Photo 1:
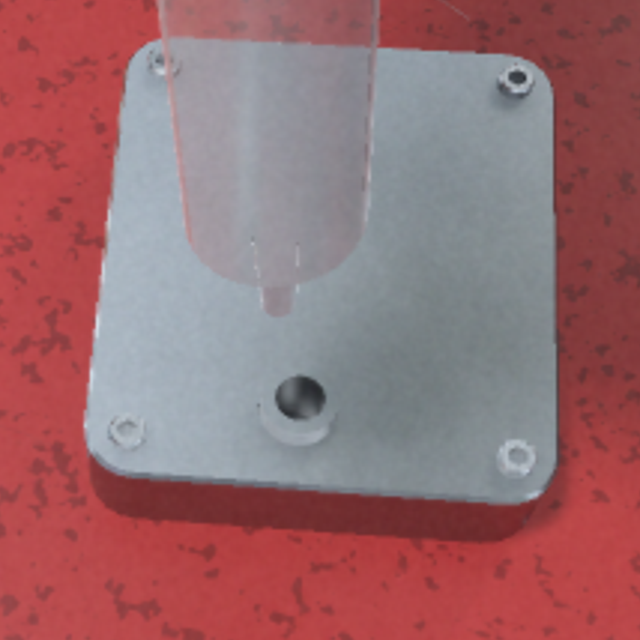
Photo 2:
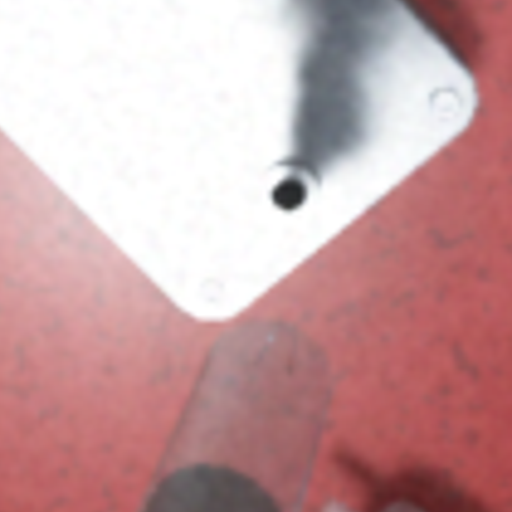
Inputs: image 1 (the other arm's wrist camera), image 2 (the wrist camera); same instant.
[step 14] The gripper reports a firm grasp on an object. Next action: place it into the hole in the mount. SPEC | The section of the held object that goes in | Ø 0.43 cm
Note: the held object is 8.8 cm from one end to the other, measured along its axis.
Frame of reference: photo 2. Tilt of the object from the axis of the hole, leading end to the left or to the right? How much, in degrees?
right, 8.6 deg
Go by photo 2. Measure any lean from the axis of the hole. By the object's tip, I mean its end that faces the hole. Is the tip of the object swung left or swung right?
It's swung right.
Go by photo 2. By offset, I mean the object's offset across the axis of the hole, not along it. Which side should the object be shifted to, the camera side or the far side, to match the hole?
The camera side, 7.3 mm.
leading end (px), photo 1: (278, 303)
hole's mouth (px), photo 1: (300, 398)
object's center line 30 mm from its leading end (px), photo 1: (270, 52)
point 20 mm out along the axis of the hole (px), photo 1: (319, 305)
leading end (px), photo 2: (285, 333)
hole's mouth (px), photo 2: (288, 195)
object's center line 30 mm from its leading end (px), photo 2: (239, 459)
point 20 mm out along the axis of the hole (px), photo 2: (285, 253)
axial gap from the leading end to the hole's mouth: 28.6 mm
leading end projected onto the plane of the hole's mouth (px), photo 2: (290, 241)
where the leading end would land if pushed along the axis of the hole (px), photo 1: (258, 437)
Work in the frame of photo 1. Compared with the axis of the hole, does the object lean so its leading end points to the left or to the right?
right
